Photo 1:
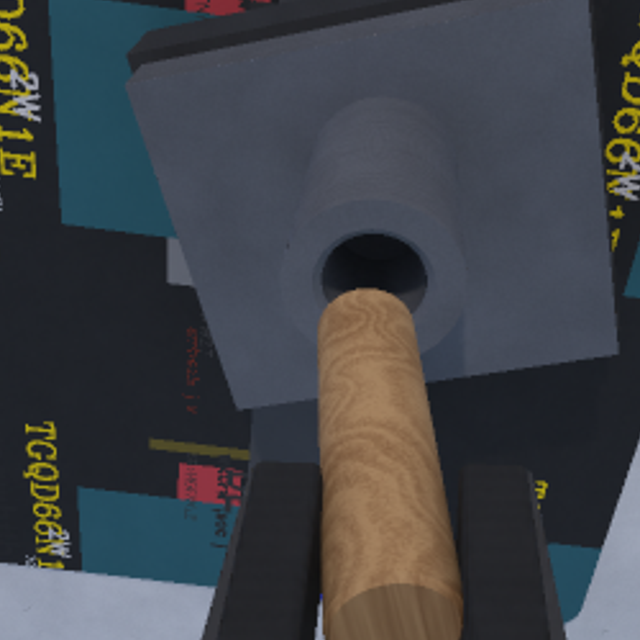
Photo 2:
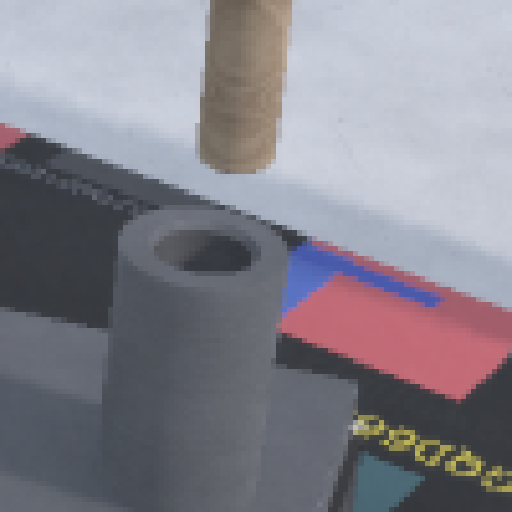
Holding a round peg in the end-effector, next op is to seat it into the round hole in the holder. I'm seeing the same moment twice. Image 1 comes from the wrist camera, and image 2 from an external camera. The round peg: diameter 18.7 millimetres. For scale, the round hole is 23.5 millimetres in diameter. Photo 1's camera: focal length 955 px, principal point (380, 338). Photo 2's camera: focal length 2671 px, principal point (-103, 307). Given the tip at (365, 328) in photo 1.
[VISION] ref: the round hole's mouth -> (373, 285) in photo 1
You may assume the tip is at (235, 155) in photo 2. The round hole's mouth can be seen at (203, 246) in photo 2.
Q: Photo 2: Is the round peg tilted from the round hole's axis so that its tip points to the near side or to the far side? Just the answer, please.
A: Far side

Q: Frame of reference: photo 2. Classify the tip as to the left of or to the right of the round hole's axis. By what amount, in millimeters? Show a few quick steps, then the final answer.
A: Tip at (235, 155), round hole at (203, 246)
Gap along the axis ≈ 25.8 mm
Pushed straight in, it lands at (223, 251)
Its miss has a component of 19.8 px right
Scale that way ≈ 4.2 px/mm
Offset = 19.8 / 4.2 = 4.7 mm
=> 4.7 mm right

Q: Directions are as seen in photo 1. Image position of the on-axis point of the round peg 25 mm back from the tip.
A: (373, 404)

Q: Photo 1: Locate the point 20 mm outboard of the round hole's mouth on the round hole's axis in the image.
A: (369, 334)

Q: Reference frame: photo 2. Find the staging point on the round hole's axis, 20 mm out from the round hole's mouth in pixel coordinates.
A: (213, 172)

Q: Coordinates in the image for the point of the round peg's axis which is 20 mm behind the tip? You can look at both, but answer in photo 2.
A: (243, 82)

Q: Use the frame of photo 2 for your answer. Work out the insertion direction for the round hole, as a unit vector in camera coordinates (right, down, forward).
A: [-0.05, 0.86, 0.51]

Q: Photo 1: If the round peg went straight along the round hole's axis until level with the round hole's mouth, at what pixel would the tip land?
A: (371, 266)

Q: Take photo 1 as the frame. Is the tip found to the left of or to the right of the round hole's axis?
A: Left
